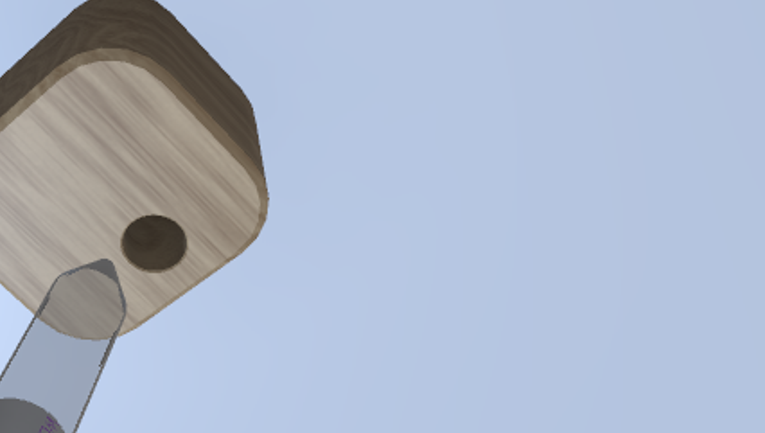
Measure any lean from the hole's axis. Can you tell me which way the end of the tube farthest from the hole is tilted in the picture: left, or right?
Left
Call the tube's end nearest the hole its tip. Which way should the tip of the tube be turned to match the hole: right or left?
Left
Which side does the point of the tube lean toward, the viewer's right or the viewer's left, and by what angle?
The viewer's right, 11°
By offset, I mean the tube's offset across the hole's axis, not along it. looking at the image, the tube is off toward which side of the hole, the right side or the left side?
the left side
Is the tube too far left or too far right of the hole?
left
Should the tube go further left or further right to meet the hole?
right
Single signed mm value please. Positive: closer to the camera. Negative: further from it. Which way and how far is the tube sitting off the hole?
15
